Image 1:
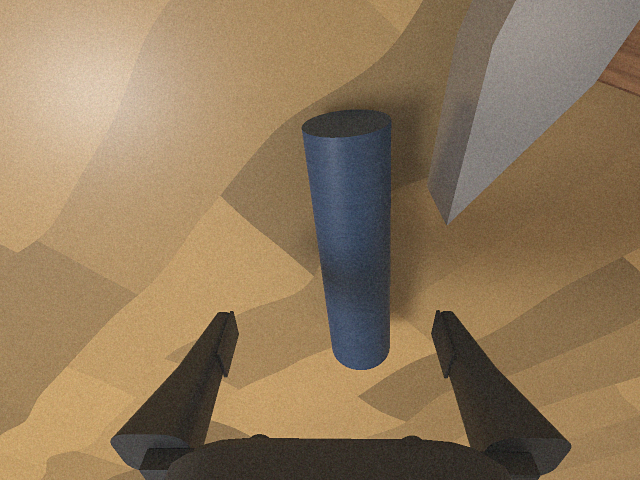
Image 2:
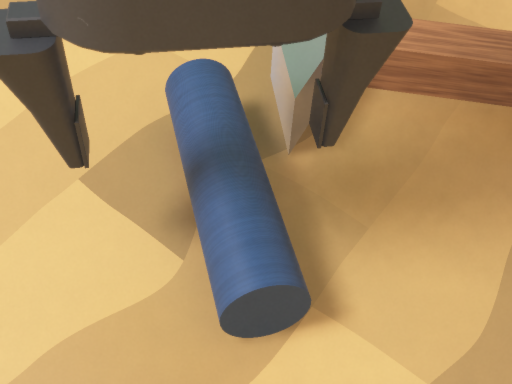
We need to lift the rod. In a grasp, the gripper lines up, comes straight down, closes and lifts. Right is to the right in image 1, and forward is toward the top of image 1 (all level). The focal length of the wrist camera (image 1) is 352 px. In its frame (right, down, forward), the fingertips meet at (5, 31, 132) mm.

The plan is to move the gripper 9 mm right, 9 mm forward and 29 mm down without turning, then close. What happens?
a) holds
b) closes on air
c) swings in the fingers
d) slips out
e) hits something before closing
a

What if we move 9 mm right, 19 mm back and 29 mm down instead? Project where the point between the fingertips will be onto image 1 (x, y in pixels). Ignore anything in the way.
(352, 302)
